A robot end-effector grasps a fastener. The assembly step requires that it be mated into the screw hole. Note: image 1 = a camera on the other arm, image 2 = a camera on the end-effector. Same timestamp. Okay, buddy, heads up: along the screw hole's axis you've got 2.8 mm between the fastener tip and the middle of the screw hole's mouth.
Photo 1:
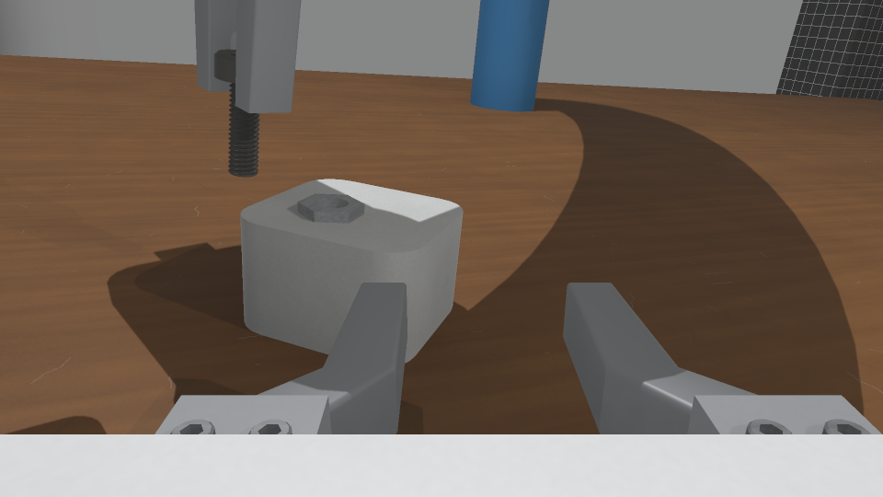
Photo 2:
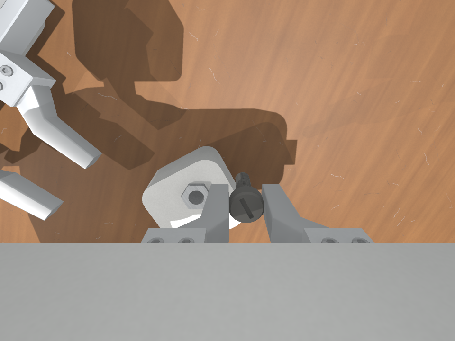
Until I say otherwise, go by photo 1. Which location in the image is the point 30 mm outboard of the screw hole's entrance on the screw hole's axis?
(334, 85)

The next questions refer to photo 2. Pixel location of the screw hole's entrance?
(196, 197)

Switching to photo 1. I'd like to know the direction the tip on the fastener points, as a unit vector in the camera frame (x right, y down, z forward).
[-0.15, 0.90, 0.40]

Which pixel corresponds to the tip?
(243, 172)

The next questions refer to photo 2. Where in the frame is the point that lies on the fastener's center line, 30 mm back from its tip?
(246, 206)

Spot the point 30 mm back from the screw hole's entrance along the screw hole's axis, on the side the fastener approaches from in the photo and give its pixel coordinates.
(192, 228)

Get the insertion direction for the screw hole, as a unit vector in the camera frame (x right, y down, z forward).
[-0.07, -0.34, 0.94]

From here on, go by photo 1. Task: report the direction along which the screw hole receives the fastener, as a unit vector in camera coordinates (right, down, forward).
[-0.09, 0.92, 0.37]

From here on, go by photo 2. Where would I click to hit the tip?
(242, 178)

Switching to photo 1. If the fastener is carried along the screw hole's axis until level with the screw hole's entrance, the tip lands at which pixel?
(243, 182)

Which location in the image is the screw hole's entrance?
(331, 202)

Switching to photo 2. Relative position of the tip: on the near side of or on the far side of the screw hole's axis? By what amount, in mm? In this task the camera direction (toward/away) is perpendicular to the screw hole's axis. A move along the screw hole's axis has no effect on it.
Near side, 10.7 mm

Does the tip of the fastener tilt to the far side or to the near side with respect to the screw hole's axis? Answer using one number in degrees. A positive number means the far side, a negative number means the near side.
-1

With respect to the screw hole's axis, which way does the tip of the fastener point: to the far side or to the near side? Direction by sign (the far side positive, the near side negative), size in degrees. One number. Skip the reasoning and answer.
-1

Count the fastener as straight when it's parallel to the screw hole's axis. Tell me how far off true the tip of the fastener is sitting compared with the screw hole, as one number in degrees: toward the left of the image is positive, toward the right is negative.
-4°

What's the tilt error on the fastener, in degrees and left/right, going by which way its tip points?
4° right

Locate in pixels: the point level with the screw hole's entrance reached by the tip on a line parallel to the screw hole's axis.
(241, 176)

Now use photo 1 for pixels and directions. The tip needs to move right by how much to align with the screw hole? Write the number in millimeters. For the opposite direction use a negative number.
23.0
